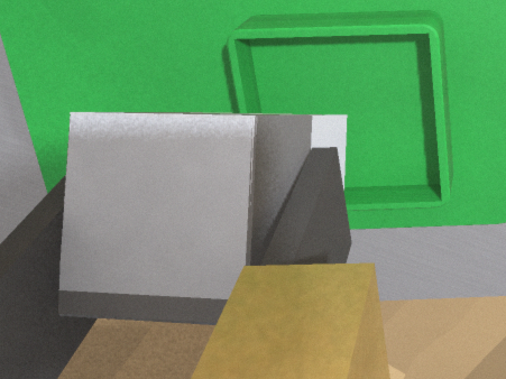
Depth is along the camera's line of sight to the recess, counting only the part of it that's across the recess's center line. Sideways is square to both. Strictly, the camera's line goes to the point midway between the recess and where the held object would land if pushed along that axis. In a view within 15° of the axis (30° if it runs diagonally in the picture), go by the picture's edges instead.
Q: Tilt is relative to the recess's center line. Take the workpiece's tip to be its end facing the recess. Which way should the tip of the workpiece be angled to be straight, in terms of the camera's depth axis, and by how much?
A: Toward the camera, 16°

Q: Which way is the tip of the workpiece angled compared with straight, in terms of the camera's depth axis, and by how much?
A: Away from the camera, 16°

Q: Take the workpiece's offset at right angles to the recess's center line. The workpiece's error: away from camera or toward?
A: Away from the camera.

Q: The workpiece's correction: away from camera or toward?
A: Toward the camera.

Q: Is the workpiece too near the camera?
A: No

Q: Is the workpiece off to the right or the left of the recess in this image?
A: The left

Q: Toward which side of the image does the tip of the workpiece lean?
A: Right
